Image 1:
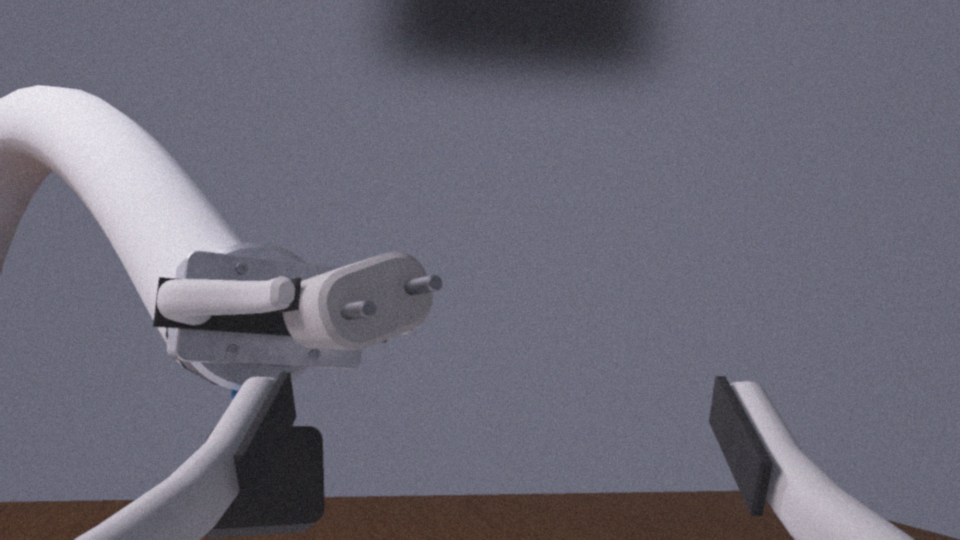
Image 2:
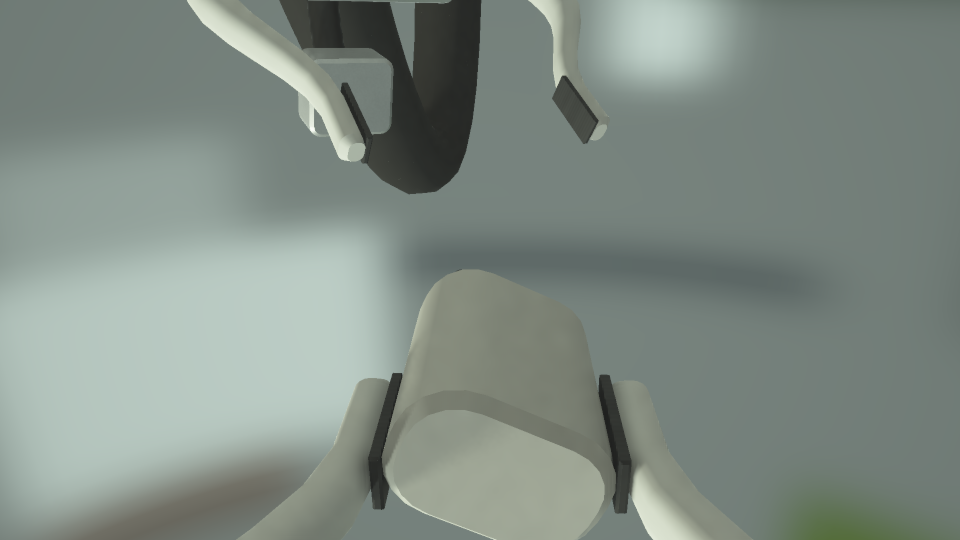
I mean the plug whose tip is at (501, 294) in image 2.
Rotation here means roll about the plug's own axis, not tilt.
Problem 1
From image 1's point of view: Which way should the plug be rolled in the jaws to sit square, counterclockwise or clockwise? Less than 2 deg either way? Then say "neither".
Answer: clockwise
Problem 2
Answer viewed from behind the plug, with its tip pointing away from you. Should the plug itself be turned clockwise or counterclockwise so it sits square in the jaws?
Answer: counterclockwise
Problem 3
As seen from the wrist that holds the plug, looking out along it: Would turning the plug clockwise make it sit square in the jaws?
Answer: no
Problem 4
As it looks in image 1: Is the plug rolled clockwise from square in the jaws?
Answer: no
